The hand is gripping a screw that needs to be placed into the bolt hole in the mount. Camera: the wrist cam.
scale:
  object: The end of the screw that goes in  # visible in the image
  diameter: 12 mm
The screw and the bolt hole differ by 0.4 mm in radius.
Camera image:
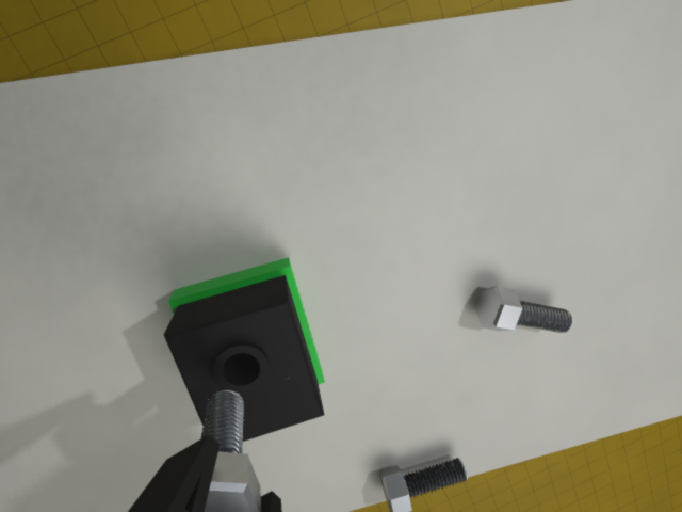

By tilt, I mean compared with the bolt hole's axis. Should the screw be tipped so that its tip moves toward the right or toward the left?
Its tip should move toward the right.
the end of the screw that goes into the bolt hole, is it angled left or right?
left
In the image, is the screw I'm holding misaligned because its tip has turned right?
No
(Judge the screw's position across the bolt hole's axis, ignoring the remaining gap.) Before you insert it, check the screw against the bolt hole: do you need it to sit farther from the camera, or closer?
Closer
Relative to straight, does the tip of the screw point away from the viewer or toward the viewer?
away
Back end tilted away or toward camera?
toward
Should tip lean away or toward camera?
toward
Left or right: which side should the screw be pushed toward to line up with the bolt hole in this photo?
right
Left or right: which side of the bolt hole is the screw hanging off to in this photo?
left
